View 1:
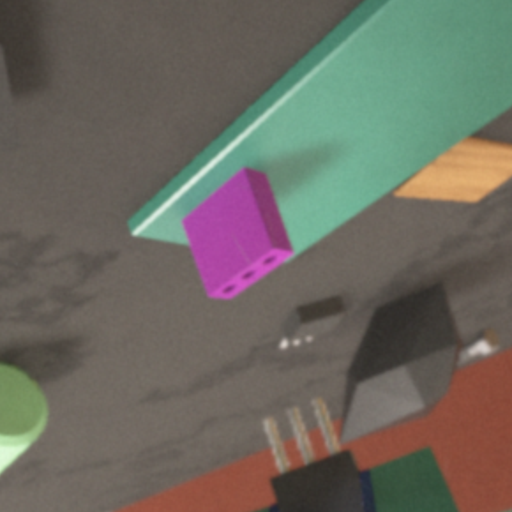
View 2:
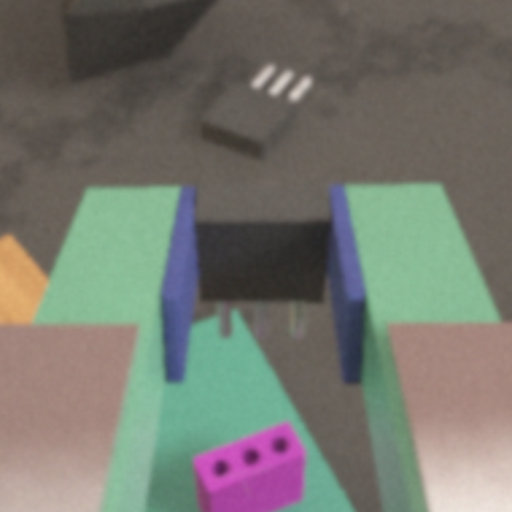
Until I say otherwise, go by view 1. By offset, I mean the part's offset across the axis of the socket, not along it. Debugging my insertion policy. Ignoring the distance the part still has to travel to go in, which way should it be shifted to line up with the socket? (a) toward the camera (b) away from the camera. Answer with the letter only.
a
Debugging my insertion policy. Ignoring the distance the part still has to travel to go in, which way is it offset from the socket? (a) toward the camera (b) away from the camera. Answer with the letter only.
b
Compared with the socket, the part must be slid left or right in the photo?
Right
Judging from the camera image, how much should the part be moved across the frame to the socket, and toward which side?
1.2 mm toward the right
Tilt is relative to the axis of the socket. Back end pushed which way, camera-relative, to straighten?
Away from the camera.
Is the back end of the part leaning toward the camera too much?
Yes
